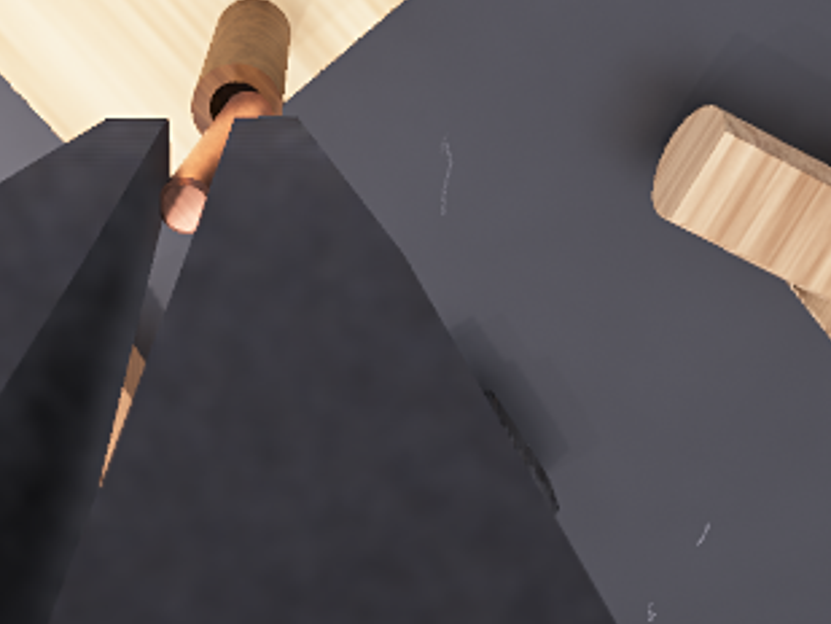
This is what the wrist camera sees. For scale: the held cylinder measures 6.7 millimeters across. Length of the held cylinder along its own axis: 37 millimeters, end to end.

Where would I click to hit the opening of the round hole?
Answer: (236, 107)

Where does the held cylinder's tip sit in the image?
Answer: (249, 113)

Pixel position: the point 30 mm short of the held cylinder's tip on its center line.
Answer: (199, 187)

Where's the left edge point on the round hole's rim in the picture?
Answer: (209, 102)

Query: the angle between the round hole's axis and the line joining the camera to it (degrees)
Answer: 17 deg

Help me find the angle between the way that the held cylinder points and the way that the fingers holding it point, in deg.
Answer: 8 deg

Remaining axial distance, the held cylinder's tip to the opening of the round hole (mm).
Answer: 1 mm

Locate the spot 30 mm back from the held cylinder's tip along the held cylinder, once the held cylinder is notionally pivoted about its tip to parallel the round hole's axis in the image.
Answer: (235, 187)

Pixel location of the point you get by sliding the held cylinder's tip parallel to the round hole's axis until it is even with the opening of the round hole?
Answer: (249, 112)

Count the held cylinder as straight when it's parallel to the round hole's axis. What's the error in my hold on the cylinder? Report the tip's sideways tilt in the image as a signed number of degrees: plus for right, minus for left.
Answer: 8°

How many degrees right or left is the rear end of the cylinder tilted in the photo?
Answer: 8° left.

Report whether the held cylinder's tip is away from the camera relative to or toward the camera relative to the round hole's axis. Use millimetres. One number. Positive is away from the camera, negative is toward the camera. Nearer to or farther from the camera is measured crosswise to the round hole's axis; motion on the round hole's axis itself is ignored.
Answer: 0

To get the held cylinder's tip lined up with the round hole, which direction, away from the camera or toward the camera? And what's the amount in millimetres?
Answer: 0 mm

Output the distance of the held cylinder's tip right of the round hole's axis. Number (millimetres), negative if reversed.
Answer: 2

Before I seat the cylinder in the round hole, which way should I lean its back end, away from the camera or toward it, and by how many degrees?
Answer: Toward the camera, by 2 degrees.

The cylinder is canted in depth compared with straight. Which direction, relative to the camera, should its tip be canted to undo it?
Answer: Away from the camera
